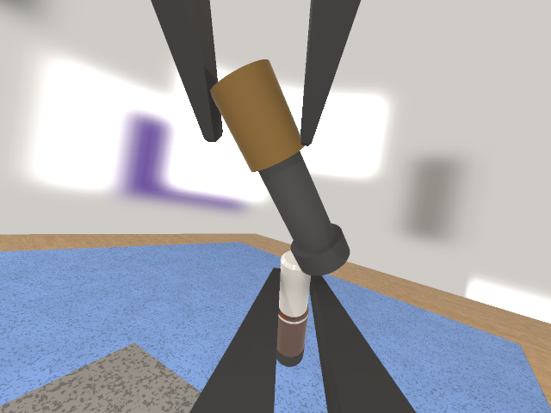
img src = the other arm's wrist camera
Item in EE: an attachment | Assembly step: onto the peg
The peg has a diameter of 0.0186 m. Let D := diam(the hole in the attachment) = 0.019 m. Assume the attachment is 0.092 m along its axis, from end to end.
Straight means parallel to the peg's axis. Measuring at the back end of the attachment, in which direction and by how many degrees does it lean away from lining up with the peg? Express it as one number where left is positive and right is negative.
+27°
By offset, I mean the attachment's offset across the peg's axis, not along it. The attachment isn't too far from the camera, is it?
No, it isn't.
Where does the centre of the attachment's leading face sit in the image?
(323, 257)
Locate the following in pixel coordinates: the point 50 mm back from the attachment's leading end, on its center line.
(284, 173)
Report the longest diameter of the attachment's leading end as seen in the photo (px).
53 px
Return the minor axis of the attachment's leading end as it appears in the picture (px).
32 px
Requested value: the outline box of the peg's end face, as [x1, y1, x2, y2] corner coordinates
[284, 249, 309, 265]
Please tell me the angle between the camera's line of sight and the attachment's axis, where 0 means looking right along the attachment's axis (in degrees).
54°
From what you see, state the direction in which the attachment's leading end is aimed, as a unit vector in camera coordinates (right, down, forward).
[0.43, 0.84, 0.33]
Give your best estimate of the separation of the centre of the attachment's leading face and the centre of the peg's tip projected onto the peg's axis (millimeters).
8 mm
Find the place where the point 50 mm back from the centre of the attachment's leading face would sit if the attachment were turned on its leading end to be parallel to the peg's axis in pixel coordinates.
(337, 164)
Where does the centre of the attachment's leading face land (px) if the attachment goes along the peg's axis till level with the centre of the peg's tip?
(322, 268)
